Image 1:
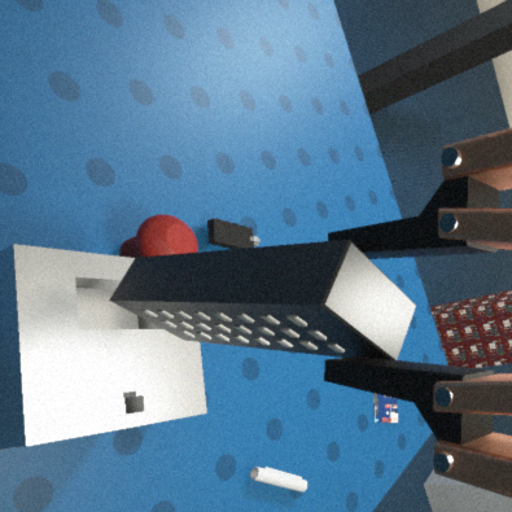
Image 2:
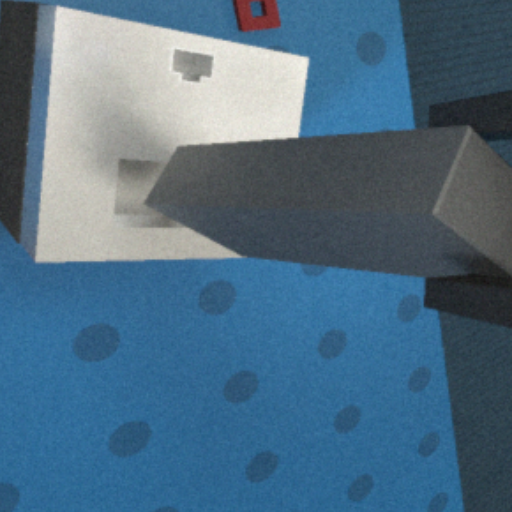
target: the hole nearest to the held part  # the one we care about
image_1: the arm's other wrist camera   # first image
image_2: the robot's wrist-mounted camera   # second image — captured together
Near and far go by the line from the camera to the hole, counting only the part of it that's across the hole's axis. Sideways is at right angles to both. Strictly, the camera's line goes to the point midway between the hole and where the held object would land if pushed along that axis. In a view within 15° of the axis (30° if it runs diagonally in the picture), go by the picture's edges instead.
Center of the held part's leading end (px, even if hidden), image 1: (159, 300)
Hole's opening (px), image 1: (121, 304)
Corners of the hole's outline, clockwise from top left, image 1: (75, 276), (158, 283), (162, 329), (79, 329)
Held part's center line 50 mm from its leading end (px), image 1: (229, 302)
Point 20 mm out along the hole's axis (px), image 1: (148, 296)
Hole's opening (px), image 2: (178, 195)
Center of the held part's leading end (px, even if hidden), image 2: (210, 203)
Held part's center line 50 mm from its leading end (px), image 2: (306, 206)
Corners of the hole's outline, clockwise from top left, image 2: (119, 158), (237, 167), (230, 228), (112, 227)
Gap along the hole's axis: 27.5 mm
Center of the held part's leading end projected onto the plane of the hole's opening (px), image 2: (179, 186)
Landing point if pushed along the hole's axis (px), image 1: (122, 312)

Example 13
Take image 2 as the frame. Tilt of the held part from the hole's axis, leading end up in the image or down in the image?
Down

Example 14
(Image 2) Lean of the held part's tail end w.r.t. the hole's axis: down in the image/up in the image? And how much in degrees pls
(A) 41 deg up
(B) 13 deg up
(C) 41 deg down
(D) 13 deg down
B

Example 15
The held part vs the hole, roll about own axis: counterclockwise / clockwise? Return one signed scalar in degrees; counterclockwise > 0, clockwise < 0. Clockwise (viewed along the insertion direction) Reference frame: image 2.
-28

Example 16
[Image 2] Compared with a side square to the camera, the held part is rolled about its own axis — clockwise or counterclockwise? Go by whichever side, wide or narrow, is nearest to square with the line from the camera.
Clockwise

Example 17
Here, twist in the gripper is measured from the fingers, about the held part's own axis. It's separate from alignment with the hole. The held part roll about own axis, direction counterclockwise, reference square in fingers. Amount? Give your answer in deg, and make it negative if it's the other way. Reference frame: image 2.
-28
